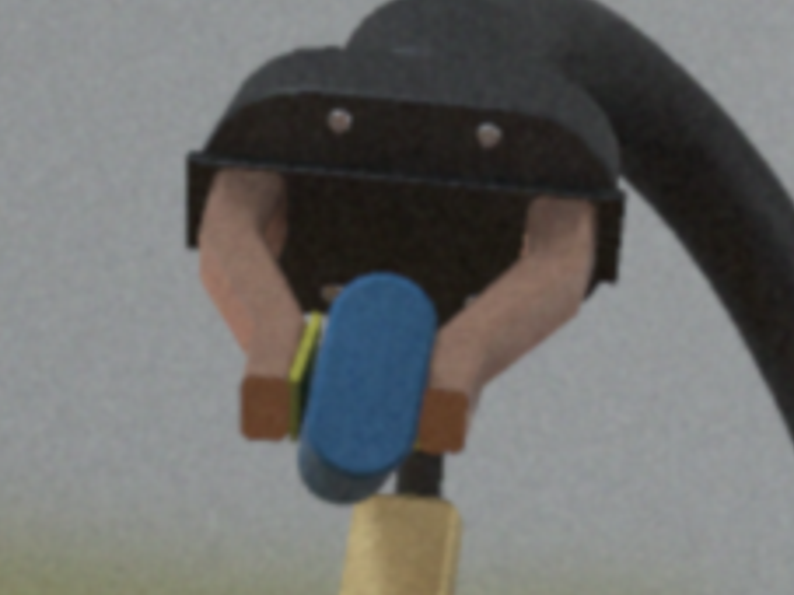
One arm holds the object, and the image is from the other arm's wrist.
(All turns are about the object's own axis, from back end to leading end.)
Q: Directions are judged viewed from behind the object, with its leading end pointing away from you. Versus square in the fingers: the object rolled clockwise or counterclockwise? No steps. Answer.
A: Counterclockwise
